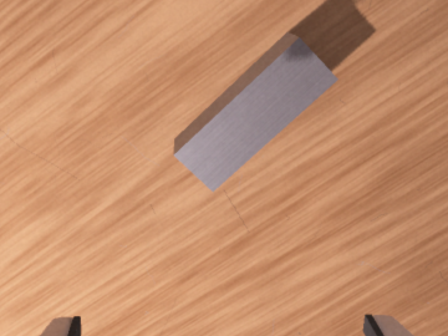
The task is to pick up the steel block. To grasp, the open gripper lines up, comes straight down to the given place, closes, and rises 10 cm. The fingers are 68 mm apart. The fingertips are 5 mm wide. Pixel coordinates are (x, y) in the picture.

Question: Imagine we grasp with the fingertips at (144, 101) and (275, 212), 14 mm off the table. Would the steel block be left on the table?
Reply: No.
